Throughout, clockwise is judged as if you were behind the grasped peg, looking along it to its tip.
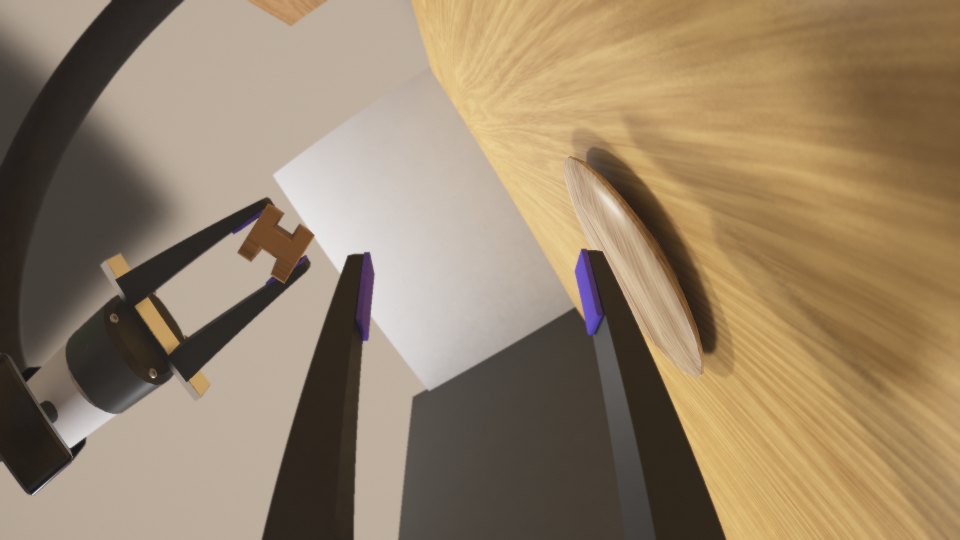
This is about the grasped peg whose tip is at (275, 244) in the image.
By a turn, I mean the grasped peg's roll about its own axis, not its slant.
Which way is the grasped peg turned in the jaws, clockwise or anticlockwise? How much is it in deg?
24° clockwise
